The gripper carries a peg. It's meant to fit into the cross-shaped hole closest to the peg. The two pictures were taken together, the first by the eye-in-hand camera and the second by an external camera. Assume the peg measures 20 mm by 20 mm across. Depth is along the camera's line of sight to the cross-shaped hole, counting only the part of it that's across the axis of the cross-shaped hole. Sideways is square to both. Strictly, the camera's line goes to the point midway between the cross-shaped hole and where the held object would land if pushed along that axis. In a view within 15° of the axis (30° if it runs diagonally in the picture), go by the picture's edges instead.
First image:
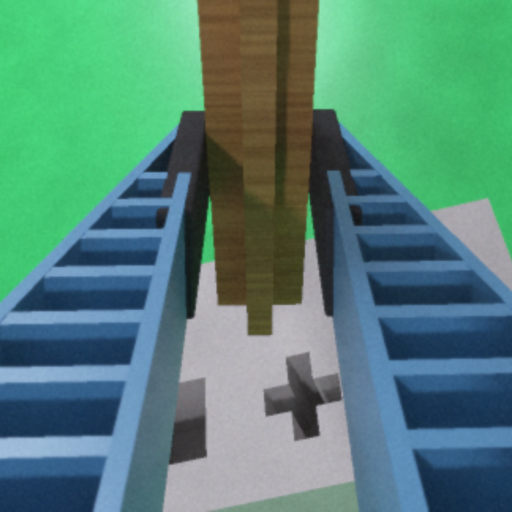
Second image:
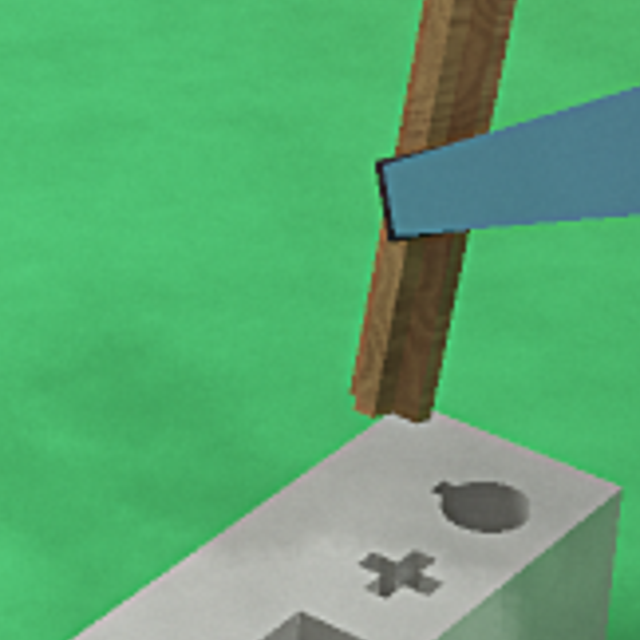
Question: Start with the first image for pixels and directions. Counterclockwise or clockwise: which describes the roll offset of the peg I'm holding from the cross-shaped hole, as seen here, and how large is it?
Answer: Clockwise, 4.2°.
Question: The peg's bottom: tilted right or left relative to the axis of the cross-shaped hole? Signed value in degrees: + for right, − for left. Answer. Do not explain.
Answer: -13.5
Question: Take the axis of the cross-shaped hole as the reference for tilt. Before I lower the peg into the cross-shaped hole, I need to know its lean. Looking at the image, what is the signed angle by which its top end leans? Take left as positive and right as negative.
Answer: -13.5°
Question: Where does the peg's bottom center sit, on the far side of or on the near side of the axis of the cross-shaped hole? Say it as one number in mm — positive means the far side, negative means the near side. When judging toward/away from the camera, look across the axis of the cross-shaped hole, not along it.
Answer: 5.1
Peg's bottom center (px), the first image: [259, 293]
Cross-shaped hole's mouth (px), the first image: [302, 394]
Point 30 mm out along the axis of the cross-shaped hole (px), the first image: [275, 344]
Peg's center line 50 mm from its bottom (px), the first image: [259, 160]
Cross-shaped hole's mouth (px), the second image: [400, 574]
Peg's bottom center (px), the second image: [389, 407]
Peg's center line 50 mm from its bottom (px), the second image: [431, 198]
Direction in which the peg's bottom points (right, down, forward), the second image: [-0.16, 0.87, 0.46]
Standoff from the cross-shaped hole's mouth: 44.5 mm
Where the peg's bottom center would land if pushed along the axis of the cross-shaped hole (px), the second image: [381, 565]
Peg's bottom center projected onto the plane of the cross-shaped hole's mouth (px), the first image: [300, 372]
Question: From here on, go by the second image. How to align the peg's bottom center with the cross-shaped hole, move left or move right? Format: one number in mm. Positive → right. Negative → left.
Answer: 4.5
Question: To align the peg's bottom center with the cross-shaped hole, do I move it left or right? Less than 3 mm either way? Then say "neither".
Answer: Right
